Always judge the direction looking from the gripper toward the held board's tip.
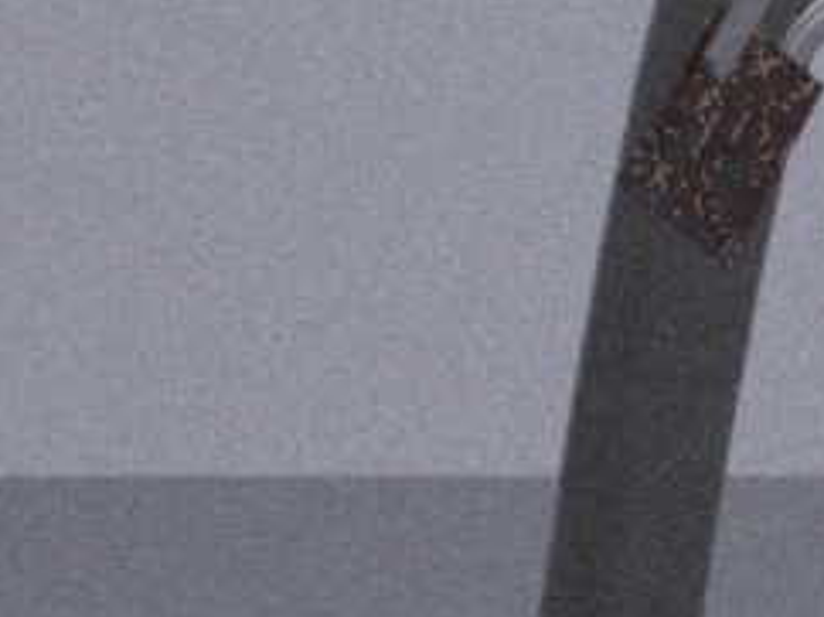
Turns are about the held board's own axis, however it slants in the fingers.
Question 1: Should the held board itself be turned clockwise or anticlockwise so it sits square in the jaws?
Anticlockwise
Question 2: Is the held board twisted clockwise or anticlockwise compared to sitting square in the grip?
Clockwise
